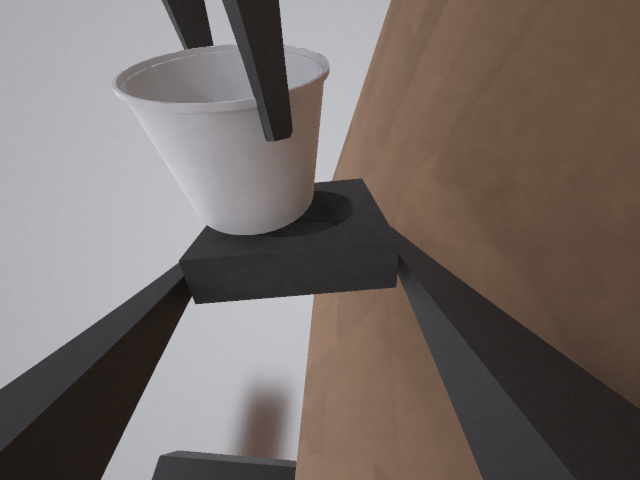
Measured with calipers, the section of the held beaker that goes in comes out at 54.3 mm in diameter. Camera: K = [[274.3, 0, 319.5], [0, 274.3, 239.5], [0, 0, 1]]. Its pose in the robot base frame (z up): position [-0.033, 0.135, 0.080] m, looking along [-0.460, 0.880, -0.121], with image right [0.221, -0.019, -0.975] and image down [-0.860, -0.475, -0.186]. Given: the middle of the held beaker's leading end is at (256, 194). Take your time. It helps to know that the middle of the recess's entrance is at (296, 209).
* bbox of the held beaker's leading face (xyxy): [196, 165, 313, 235]
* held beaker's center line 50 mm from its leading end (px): (229, 76)
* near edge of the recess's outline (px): (304, 234)
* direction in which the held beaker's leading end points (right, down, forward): [0.02, 0.70, 0.72]
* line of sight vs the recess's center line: 68°
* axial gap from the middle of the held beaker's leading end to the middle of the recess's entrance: 12.6 mm
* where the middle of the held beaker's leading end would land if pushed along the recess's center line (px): (261, 219)
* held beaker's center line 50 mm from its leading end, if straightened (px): (231, 72)
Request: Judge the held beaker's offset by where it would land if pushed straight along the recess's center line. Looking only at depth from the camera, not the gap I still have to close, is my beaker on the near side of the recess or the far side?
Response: It's on the near side.
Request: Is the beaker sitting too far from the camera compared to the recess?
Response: No
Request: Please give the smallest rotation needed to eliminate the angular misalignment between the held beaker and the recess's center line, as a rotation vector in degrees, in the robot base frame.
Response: [-5, -3, 17]
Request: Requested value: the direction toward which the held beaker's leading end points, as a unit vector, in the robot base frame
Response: [-0.92, 0.30, -0.23]
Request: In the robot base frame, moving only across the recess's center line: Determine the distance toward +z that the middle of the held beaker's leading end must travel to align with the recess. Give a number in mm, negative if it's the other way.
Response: -16.4
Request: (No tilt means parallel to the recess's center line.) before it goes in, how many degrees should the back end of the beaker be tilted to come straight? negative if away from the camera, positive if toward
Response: -18°
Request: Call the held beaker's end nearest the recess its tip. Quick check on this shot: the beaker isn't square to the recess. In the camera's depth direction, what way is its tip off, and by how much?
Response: Away from the camera, 18°
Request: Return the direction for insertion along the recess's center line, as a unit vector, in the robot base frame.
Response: [-0.95, 0.00, -0.30]
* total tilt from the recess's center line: 18°
